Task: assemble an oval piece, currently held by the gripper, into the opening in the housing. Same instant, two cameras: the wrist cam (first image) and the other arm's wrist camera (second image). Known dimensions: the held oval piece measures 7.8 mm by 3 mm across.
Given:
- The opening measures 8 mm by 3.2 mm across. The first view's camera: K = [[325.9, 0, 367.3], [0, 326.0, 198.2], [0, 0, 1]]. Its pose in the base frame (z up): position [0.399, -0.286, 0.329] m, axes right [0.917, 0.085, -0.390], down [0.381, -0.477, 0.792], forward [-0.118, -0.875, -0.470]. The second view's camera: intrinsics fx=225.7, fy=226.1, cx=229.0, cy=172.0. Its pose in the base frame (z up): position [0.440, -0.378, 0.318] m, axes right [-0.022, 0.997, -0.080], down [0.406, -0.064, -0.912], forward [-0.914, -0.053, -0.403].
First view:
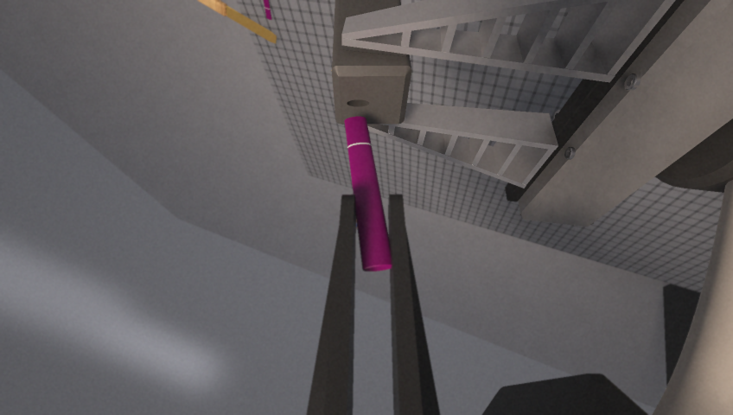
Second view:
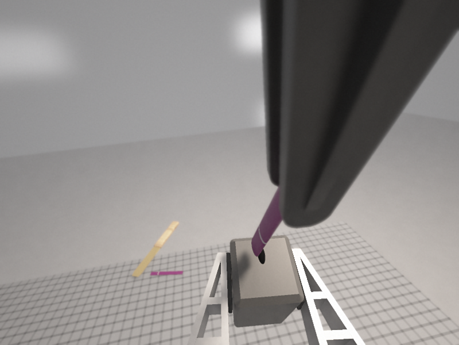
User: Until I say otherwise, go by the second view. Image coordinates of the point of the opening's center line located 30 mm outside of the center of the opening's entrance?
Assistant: x=270, y=215
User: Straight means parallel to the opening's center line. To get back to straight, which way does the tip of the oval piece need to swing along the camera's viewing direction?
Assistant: Toward the camera
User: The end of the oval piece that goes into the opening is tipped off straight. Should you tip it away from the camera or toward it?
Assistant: toward
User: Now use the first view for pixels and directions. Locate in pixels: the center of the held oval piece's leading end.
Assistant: x=355, y=119
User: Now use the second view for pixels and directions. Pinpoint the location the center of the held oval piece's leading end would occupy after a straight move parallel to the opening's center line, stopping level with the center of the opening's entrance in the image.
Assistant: x=254, y=252
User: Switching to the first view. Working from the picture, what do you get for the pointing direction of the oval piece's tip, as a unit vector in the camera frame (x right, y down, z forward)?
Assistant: [-0.12, -0.77, 0.62]
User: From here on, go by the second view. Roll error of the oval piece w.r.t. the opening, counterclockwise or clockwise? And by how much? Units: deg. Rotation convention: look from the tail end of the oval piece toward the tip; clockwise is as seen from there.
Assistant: 2° counterclockwise
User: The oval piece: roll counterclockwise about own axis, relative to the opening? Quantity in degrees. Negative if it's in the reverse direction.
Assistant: +2
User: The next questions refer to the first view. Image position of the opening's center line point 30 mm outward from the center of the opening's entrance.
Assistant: x=359, y=170
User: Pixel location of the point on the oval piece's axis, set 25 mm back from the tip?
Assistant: x=363, y=170
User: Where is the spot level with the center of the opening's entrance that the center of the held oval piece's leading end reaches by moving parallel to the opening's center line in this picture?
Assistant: x=355, y=109
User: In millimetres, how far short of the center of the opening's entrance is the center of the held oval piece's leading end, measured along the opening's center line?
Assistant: 5.3 mm
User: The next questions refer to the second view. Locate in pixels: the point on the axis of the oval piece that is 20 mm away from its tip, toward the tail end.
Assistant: x=267, y=225
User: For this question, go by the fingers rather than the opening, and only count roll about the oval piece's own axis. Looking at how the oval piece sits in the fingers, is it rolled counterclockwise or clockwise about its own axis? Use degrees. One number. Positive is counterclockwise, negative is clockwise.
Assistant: +1
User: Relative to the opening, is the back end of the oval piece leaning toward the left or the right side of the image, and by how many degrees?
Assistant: Toward the right side, 8 degrees
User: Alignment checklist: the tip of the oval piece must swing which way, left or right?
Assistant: right
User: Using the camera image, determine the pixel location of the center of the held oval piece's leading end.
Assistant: x=255, y=246
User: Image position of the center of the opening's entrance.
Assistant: x=261, y=254
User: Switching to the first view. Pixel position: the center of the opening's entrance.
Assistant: x=358, y=103
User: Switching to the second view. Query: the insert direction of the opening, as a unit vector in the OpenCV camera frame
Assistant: [0.01, 0.67, 0.75]
